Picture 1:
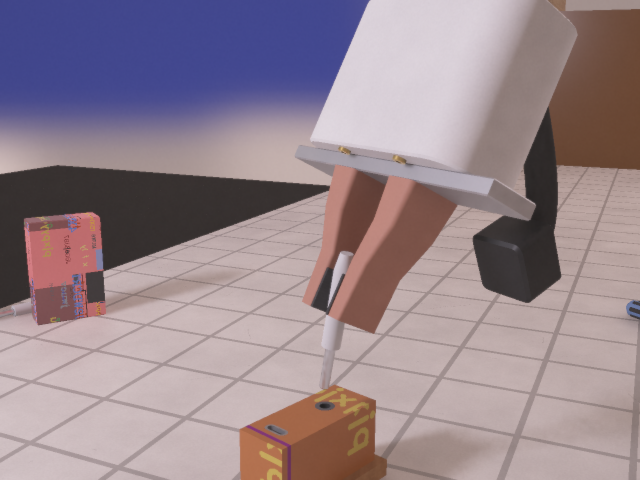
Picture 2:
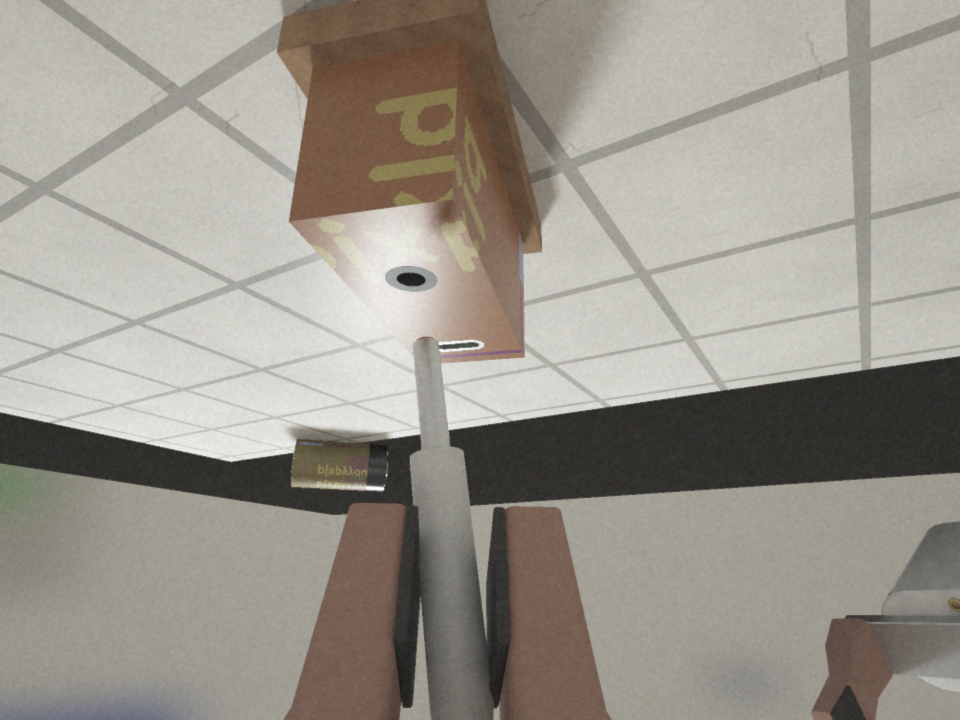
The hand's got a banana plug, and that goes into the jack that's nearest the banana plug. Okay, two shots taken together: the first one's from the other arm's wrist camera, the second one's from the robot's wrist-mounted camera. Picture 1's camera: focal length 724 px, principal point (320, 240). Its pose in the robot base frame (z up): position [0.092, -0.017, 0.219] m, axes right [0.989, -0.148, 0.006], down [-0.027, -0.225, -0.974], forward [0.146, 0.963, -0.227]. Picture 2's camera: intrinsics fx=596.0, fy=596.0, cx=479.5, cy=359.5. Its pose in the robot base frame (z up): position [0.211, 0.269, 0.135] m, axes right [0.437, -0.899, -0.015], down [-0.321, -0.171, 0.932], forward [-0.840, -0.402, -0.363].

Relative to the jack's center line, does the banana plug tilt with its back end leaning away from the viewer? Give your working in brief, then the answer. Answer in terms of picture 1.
Tip at (323, 387)
50 mm back along its center line: (344, 267)
If it were straight, that would be at (324, 263)
The difference has a component of 2.6 px toward the viewer
At about 0.71 px/mm, that's 2.6 / 0.71 = 3.7 mm
Its back end leans asin(3.7 / 50) = 4° that way, so its tip points away from the viewer
=> no
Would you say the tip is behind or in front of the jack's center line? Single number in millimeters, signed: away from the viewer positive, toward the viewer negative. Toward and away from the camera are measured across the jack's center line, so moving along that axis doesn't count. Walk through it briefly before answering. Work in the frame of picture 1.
Picture 1: tip at (323, 387), jack at (324, 406)
Picture 2: tip at (425, 340), jack at (411, 279)
Let g be the gap along the axis, d the offset away from picture 1's camera, and s the offset to the right in picture 1
s ≈ -0.5 mm
In picture 1 it looks 6.9 mm out along the axis: 0.9 g + 0.44 d = 6.9
In picture 2 it looks 2.7 mm across the axis (right is positive): -0.89 d + 0.45 s = 2.7
Solving: g = 9.3 mm, d = -3.3 mm
=> -3.3
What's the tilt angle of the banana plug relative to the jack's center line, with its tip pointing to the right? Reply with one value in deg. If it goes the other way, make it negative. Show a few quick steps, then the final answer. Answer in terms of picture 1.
Tip at (323, 387)
50 mm back along its center line: (344, 267)
If it were straight, that would be at (324, 263)
The difference has a component of 19.5 px to the right
At about 2.7 px/mm, that's 19.5 / 2.7 = 7.2 mm
Its back end leans asin(7.2 / 50) = 8° that way, so its tip points to the left
=> -8
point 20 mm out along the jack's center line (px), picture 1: (325, 358)
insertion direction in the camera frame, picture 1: [-0.01, 0.97, 0.23]
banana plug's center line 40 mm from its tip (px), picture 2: (454, 628)
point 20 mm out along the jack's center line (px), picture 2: (403, 404)
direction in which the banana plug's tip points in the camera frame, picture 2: [-0.13, -0.89, 0.43]
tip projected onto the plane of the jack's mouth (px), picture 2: (428, 286)
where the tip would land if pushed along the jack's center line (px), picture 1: (323, 409)
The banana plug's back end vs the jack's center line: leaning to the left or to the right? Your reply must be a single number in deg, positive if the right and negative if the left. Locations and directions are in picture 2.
+8
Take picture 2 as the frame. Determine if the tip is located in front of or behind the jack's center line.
behind
